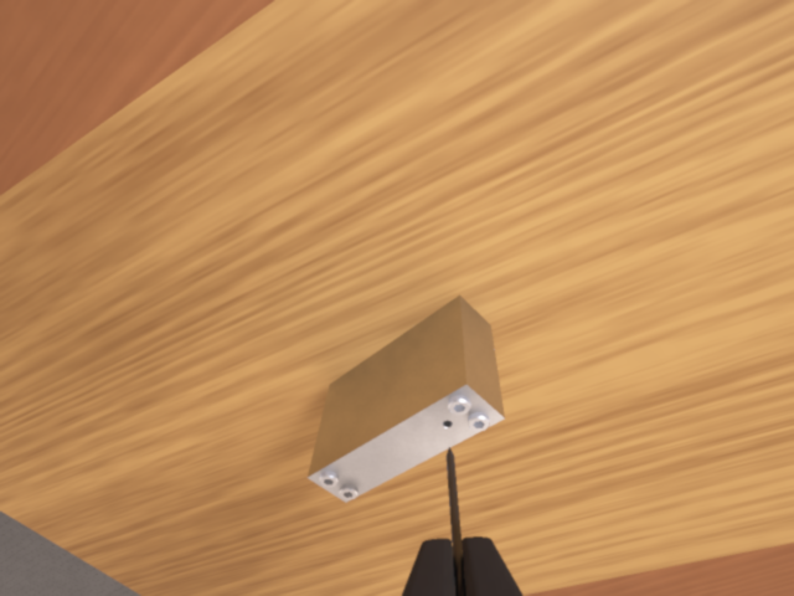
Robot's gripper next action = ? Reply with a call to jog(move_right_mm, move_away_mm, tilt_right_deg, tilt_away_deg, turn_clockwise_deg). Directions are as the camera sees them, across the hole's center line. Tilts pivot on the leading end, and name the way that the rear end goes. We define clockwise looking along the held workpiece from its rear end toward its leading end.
jog(-0.3, 5.6, -2, 5, 0)
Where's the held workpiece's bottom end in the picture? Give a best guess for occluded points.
(449, 447)
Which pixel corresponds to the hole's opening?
(447, 424)
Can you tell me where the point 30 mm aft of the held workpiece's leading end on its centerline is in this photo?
(458, 567)
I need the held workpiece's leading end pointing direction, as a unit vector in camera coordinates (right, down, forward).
[0.02, -0.50, 0.86]
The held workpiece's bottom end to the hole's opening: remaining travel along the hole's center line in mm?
12 mm
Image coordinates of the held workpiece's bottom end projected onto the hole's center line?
(448, 462)
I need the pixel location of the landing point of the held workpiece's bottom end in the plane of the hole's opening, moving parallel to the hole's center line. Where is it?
(448, 409)
